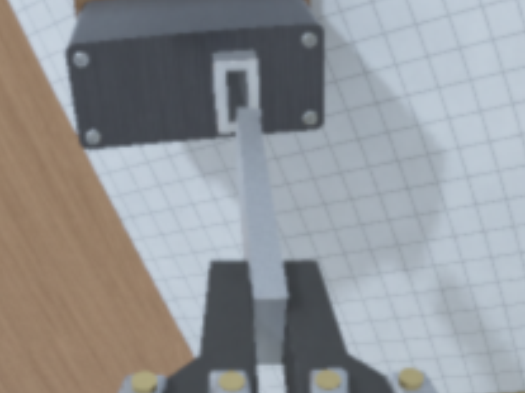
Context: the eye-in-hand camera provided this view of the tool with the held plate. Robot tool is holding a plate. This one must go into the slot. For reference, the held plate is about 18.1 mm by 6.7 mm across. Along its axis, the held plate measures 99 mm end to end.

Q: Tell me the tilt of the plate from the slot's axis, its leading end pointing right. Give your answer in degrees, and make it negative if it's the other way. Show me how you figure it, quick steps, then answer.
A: Leading end at (246, 133)
50 mm back along its center line: (255, 212)
If it were straight, that would be at (267, 217)
The difference has a component of 10.6 px left
At about 3.82 px/mm, that's 10.6 / 3.82 = 2.8 mm
Its back end leans asin(2.8 / 50) = 3° that way, so its leading end points right
Answer: 3
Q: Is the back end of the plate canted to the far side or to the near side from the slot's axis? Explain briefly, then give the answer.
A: Leading end at (246, 133)
50 mm back along its center line: (255, 212)
If it were straight, that would be at (267, 217)
The difference has a component of 7.3 px to the near side
At about 3.2 px/mm, that's 7.3 / 3.2 = 2.3 mm
Its back end leans asin(2.3 / 50) = 3° that way, so its leading end points to the far side
Answer: near side
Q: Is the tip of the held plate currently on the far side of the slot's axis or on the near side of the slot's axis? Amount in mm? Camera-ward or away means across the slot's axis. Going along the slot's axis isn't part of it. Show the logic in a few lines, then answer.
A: Leading end at (246, 133), slot at (237, 97)
Gap along the axis ≈ 9.6 mm
Pushed straight in, it lands at (243, 121)
Its miss has a component of 24.2 px to the far side
Scale that way ≈ 2.74 px/mm
Offset = 24.2 / 2.74 = 8.8 mm
Answer: far side, 8.8 mm
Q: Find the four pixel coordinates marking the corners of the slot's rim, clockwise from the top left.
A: (225, 72), (247, 70), (249, 122), (228, 124)
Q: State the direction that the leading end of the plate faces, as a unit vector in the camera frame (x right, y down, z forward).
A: [0.00, -0.49, 0.87]
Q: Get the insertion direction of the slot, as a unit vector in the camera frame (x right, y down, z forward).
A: [-0.06, -0.52, 0.85]
